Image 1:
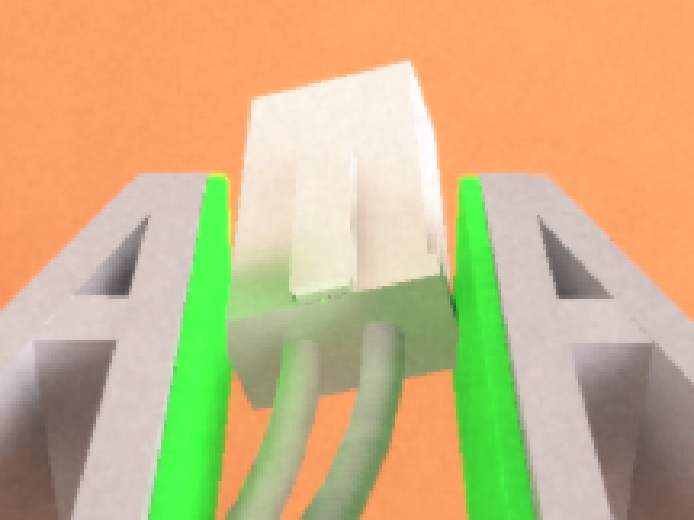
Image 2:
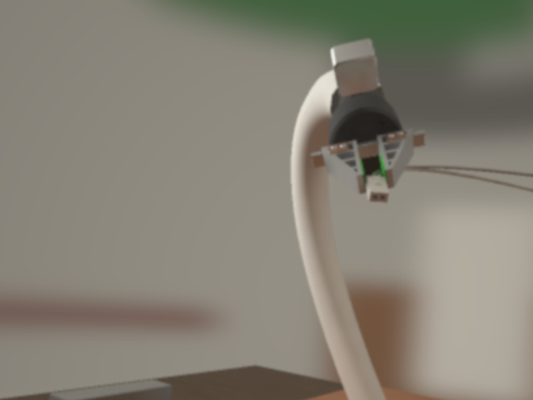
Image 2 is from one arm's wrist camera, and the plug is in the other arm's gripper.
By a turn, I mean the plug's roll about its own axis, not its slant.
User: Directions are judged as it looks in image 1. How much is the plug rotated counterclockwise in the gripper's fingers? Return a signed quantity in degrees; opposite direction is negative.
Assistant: +17
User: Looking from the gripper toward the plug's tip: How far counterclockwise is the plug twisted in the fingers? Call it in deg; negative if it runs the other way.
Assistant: +17
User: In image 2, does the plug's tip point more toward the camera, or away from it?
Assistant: toward
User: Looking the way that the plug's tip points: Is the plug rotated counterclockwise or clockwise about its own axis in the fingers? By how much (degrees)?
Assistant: counterclockwise, 17°
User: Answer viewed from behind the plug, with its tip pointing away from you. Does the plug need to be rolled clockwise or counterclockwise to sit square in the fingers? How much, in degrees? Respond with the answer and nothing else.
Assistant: clockwise, 17°
